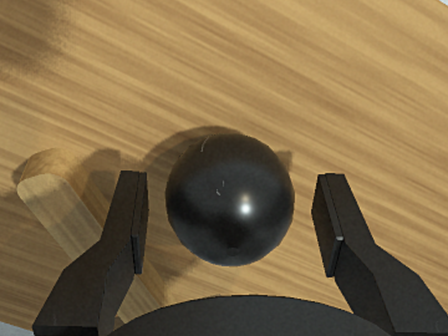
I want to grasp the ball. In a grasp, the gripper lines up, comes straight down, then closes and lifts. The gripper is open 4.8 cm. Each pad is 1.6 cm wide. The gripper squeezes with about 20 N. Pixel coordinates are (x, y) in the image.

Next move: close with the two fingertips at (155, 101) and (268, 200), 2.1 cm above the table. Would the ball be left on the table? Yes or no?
Yes
